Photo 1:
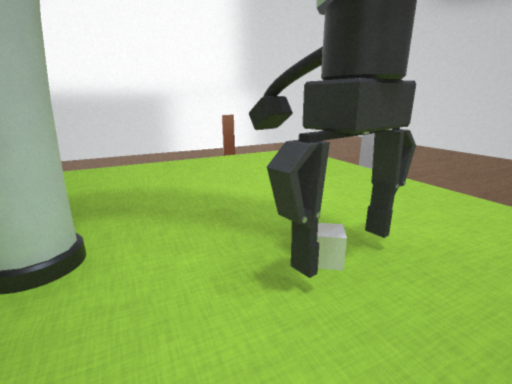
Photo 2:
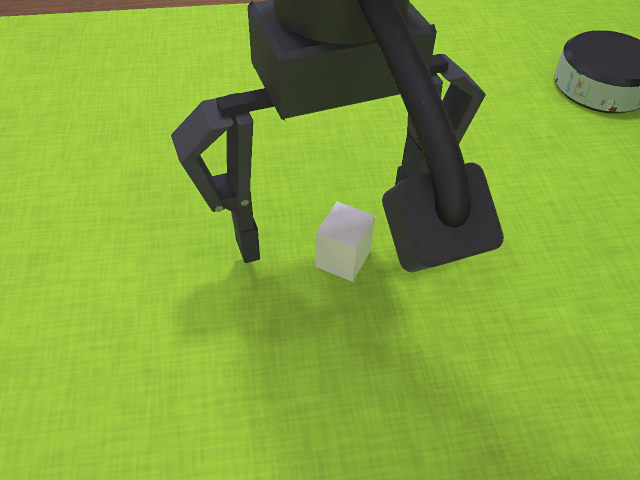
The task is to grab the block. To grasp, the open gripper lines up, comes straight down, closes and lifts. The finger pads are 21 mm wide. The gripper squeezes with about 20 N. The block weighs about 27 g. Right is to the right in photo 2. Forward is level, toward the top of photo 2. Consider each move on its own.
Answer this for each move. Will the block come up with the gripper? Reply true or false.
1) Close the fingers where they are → false
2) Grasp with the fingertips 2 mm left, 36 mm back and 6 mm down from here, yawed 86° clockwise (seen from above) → false
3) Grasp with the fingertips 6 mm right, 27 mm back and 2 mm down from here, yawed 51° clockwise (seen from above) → true
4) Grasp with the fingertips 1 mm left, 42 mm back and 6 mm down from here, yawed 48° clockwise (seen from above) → false
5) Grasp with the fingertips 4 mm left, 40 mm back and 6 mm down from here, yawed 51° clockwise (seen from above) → false
